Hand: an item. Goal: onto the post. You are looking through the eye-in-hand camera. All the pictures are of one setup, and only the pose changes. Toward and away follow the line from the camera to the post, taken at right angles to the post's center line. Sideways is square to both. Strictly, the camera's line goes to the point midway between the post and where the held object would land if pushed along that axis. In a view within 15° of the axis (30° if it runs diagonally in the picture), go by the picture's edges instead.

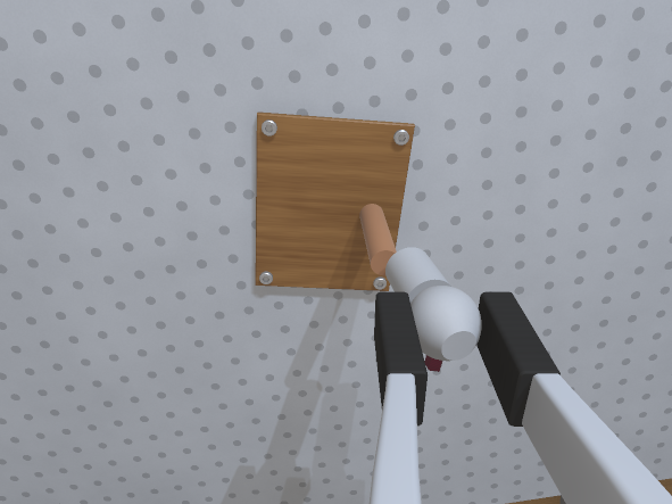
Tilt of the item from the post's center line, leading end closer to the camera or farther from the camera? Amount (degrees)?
closer, 4°
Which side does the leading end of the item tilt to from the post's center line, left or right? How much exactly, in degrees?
left, 8°
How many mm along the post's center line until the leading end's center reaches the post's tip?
3.6 mm

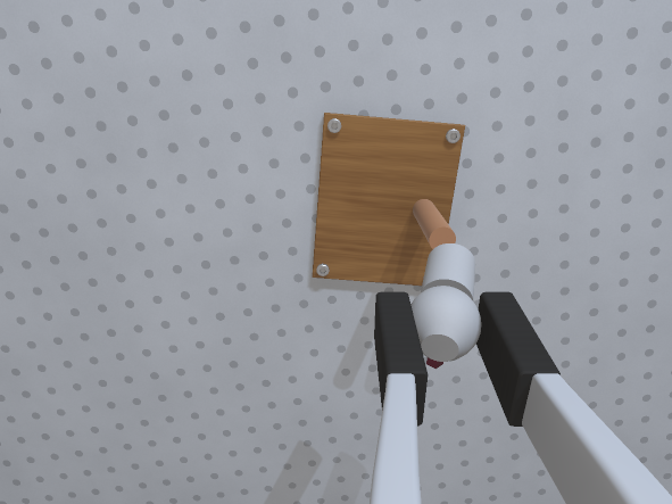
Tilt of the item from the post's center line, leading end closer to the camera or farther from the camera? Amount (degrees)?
closer, 2°
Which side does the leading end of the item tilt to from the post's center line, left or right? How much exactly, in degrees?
right, 20°
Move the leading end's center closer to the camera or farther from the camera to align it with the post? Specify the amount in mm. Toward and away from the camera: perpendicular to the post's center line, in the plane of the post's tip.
closer, 0.8 mm
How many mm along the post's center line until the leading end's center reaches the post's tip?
21.2 mm

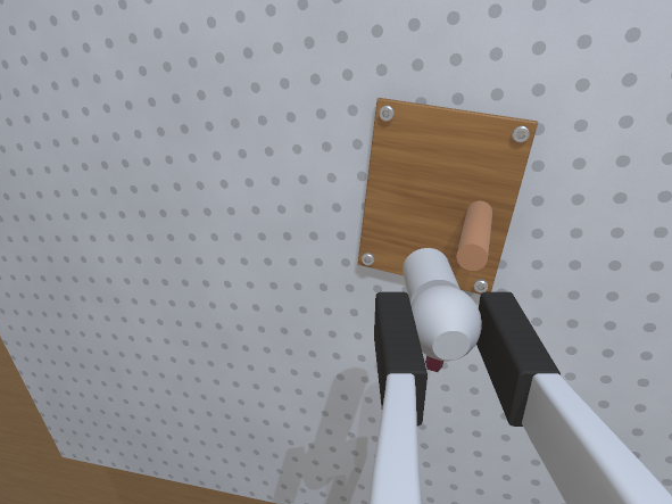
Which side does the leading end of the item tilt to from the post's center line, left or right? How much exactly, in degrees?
left, 19°
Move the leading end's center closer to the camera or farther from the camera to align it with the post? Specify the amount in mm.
closer, 7.2 mm
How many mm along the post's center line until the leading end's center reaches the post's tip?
4.0 mm

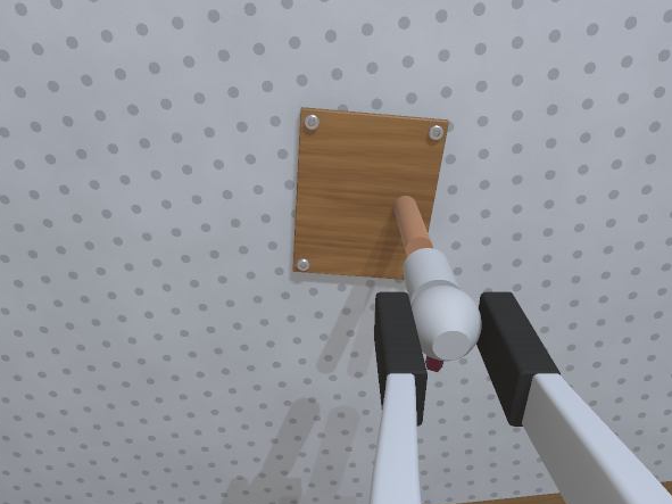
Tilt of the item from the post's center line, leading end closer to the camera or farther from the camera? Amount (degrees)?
0°
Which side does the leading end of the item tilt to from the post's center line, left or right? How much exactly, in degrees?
0°
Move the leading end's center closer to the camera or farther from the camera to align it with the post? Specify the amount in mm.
0.0 mm
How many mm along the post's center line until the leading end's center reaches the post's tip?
15.2 mm

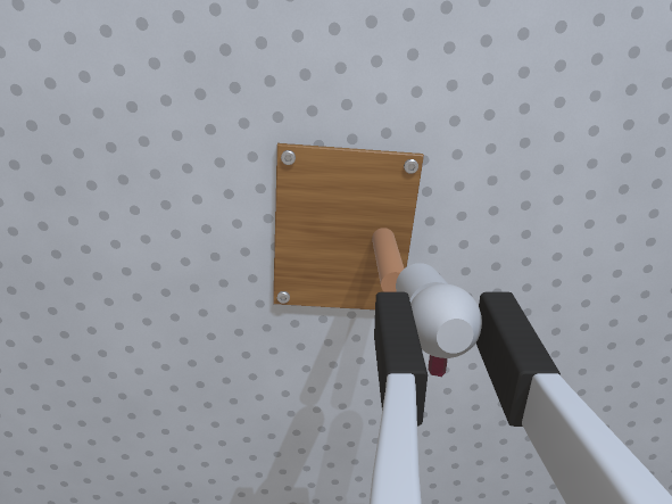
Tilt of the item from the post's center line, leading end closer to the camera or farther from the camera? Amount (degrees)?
farther, 9°
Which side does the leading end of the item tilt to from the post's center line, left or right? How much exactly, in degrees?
left, 6°
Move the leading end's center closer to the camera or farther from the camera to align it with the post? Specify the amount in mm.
farther, 3.2 mm
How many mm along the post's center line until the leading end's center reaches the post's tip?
10.7 mm

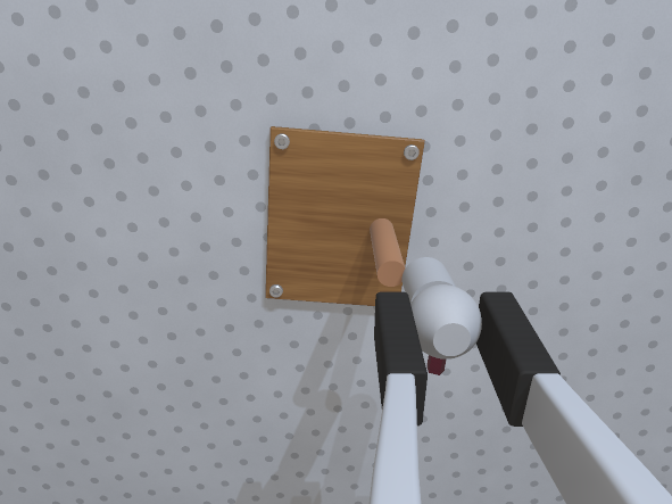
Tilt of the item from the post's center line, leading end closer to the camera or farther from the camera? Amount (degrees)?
farther, 4°
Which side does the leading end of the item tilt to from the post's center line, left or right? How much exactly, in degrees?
left, 1°
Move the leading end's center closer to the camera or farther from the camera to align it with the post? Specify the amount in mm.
closer, 5.3 mm
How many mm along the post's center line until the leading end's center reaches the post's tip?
0.8 mm

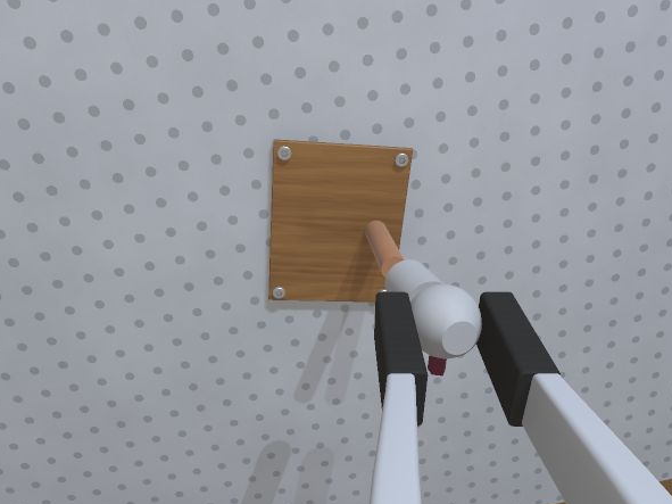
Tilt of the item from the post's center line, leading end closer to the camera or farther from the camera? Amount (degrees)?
farther, 2°
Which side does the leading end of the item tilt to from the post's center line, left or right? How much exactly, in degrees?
left, 8°
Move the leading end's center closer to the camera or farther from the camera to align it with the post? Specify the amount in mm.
farther, 4.6 mm
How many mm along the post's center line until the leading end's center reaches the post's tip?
21.8 mm

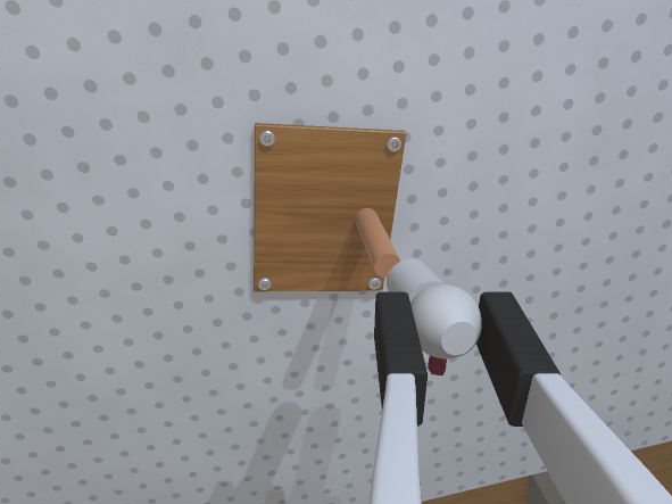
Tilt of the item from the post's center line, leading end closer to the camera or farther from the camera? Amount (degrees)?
farther, 8°
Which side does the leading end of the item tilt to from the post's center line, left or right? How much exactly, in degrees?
left, 7°
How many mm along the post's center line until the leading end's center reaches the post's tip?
12.0 mm
